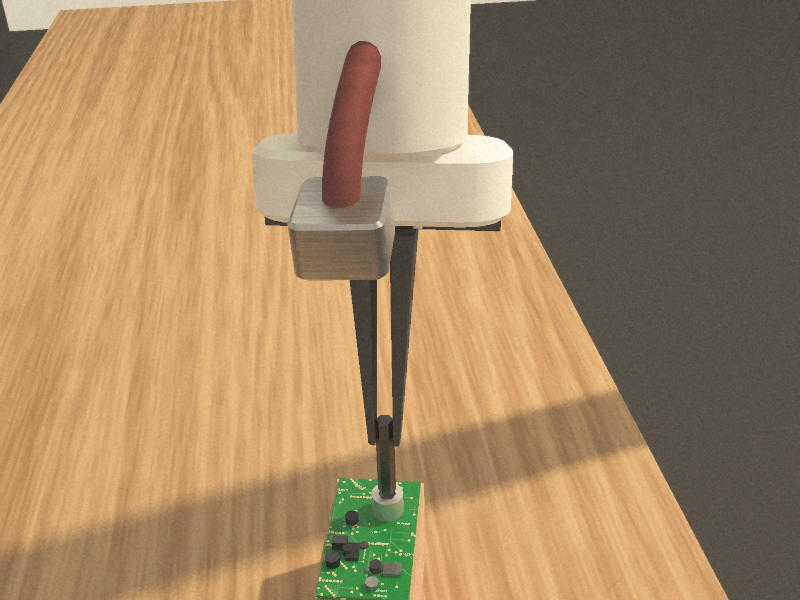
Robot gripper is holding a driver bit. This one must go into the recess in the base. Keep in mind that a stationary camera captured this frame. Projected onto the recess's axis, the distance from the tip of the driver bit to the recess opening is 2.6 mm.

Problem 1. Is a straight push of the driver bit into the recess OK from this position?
Yes. It's lined up and straight, so push it straight in.
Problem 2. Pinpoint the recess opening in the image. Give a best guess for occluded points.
[387, 493]
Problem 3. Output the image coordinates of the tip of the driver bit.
[387, 489]
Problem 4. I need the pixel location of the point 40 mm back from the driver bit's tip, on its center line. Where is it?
[384, 430]
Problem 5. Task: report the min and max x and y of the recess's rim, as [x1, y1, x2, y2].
[378, 487, 396, 499]
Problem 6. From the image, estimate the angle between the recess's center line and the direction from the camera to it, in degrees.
45 degrees
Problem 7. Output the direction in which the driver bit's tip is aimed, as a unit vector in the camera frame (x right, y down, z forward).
[0.02, 0.84, 0.55]
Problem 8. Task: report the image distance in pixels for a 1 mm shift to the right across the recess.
1.9
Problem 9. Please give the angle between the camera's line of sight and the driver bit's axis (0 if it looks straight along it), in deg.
45 degrees
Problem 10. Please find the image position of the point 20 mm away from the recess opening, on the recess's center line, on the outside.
[386, 464]
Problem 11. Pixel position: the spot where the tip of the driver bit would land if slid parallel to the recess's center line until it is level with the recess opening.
[387, 493]
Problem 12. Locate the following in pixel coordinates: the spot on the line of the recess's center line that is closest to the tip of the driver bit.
[387, 489]
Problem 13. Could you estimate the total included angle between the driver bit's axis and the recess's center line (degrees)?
0 degrees
